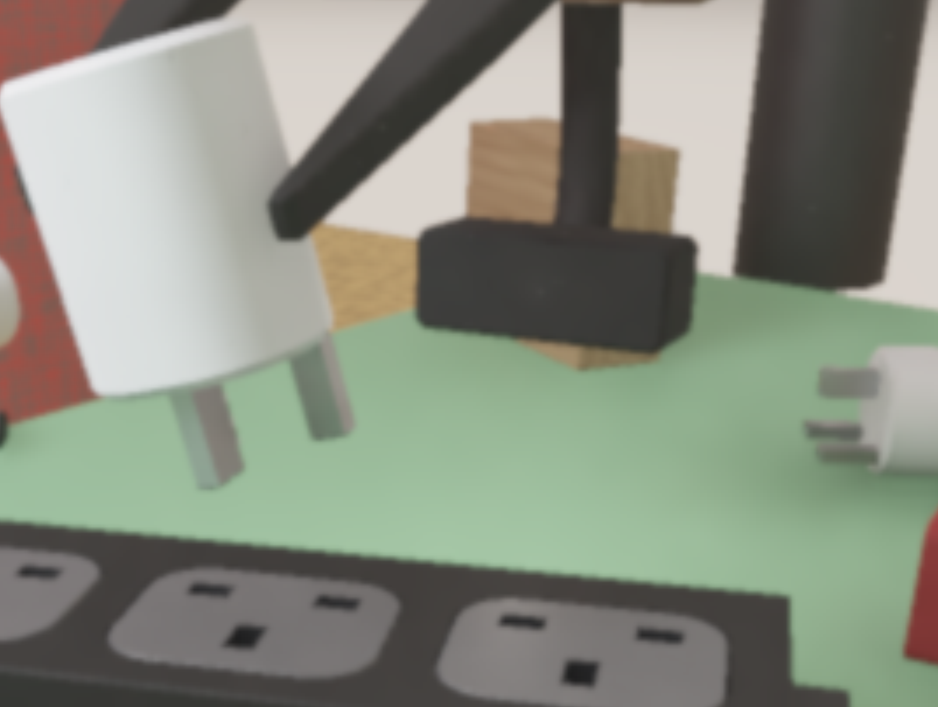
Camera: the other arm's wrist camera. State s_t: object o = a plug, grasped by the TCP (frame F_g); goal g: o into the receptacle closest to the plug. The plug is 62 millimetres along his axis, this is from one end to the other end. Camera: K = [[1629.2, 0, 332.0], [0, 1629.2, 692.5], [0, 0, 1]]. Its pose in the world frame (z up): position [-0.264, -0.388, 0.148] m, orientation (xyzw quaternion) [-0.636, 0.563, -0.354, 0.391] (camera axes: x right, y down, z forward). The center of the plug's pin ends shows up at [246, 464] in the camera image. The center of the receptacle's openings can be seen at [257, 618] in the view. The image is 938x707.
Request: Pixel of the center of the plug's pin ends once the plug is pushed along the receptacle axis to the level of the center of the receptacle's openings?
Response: [249, 617]
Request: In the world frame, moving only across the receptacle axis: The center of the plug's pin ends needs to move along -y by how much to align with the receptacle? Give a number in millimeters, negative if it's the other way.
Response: 1
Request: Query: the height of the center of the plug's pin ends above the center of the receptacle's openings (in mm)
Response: 26 mm
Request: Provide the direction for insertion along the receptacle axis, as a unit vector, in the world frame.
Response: [0.00, 0.00, -1.00]
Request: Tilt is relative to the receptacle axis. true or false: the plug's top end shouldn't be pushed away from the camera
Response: true
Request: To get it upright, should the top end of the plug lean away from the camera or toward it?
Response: toward
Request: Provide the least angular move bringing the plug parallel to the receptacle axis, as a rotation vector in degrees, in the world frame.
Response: [16, -2, 0]
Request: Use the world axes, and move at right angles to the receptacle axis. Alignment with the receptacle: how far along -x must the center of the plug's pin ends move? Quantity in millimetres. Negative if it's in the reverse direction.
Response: 0
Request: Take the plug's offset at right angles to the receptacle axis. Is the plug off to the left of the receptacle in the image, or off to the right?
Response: It's off to the left.
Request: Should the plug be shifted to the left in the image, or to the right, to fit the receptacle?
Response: It should be shifted to the right.
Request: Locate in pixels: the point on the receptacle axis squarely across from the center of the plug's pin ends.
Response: [256, 465]
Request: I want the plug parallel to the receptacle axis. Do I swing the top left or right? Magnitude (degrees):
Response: Right, 16°
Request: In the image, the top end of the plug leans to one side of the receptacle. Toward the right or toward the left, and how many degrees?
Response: Toward the left, 16°
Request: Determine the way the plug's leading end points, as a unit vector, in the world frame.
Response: [-0.04, -0.28, -0.96]
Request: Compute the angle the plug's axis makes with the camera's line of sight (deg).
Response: 77°
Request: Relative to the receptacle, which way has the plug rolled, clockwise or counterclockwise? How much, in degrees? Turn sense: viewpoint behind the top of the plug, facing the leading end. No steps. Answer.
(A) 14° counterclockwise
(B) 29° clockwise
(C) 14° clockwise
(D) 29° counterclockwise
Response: C
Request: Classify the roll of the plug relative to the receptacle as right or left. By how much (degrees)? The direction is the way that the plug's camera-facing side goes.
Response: Left, 14°
